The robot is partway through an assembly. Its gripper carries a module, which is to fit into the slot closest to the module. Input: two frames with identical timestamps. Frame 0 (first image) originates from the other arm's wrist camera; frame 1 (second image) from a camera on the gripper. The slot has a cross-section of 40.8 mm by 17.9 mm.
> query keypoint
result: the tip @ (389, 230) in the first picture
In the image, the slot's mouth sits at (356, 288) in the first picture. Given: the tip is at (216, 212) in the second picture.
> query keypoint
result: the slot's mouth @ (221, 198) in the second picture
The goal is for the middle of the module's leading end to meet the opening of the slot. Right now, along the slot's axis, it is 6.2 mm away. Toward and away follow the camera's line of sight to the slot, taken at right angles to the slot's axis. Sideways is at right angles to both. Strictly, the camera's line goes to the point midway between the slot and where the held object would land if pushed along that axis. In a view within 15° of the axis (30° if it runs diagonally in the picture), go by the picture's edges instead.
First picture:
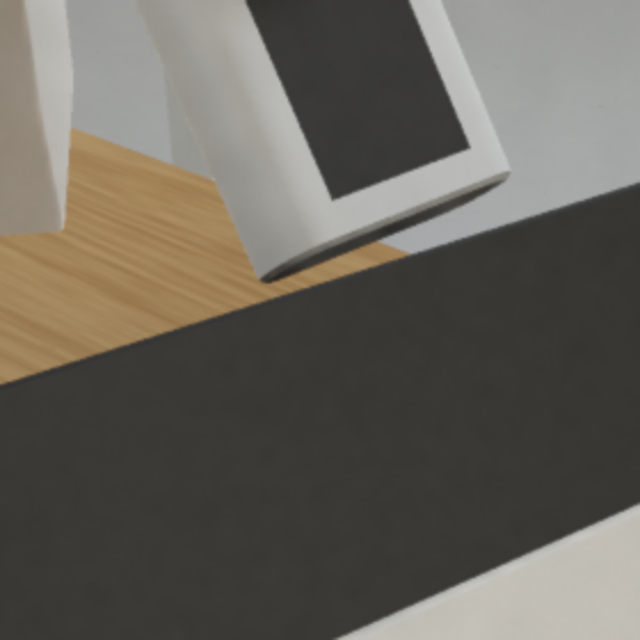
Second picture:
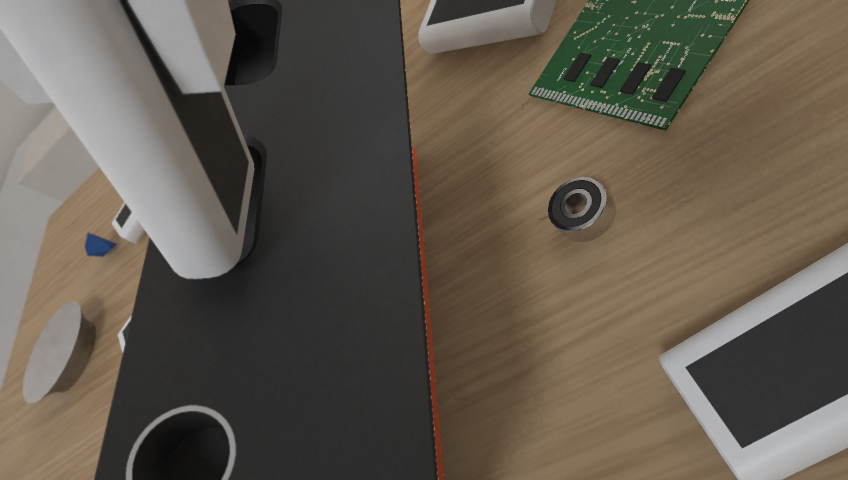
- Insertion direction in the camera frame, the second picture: [0.02, 0.53, 0.85]

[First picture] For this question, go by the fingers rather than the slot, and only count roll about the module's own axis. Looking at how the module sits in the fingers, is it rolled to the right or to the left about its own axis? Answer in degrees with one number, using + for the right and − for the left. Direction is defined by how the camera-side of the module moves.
0
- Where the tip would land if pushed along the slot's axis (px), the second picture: (224, 226)

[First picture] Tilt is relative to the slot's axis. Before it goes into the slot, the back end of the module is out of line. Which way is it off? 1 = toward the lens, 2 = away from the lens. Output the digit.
1

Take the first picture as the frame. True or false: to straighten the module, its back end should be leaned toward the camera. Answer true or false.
false

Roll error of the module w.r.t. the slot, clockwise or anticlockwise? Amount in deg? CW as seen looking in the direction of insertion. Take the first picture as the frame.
0°
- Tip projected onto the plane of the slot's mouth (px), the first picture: (405, 274)
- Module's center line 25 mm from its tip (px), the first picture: (311, 49)
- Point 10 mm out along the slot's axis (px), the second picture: (208, 173)
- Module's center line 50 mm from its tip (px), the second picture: (120, 28)

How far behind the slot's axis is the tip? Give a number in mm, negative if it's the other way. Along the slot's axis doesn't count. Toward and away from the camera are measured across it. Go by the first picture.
+7

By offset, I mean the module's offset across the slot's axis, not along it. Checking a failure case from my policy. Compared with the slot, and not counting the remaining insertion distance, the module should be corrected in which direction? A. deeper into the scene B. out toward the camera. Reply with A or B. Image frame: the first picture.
B

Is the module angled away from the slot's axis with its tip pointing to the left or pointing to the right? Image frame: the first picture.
Right

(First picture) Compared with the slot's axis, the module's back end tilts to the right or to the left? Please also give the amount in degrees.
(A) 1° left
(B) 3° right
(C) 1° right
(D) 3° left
D

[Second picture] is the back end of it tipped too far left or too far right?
right

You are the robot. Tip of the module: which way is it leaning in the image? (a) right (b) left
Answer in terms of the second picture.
b
